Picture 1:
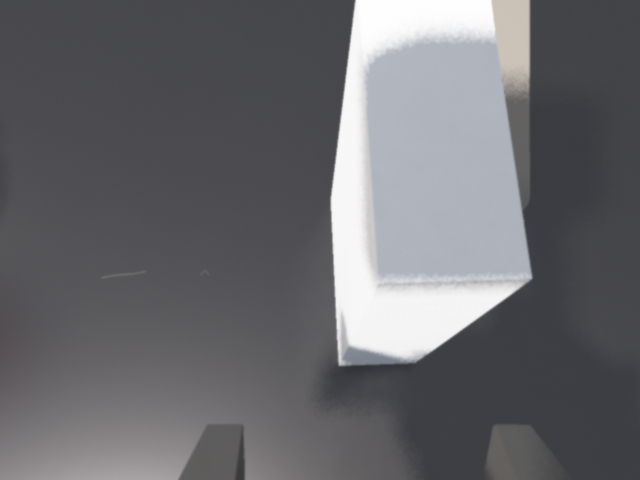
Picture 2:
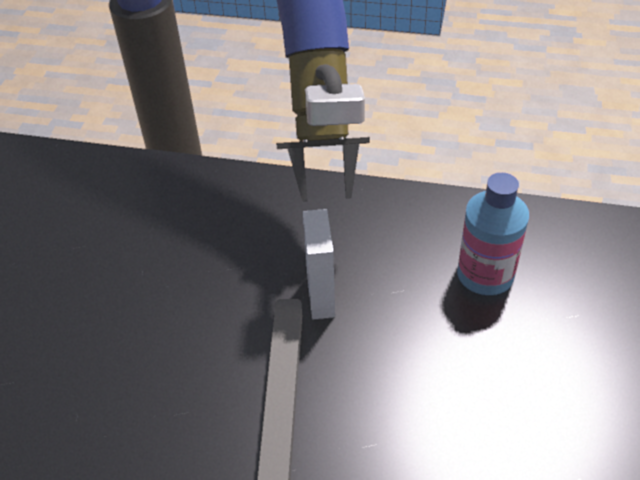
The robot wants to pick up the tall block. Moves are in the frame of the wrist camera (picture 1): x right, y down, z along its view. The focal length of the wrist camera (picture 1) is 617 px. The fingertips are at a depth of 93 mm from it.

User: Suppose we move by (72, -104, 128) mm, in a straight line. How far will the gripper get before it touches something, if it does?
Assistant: About 46 mm
